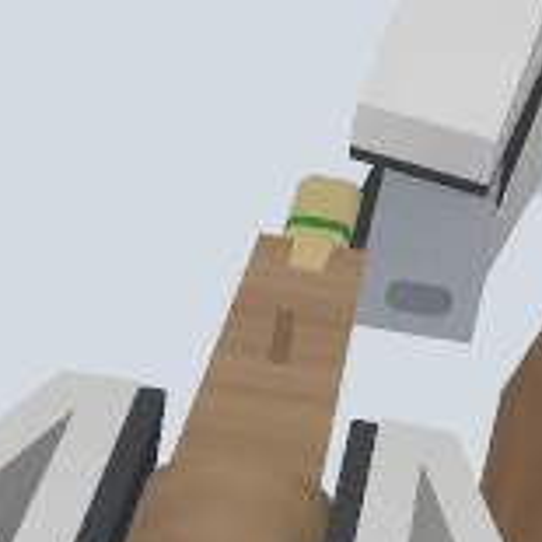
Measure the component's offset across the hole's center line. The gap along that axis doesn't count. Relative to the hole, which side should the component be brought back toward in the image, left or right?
Right

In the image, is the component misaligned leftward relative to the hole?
Yes

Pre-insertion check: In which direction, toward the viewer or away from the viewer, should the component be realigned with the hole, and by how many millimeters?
Away from the viewer, 7.6 mm

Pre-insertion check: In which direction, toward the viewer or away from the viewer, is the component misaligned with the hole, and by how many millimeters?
Toward the viewer, 7.6 mm

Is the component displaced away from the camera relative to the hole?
No
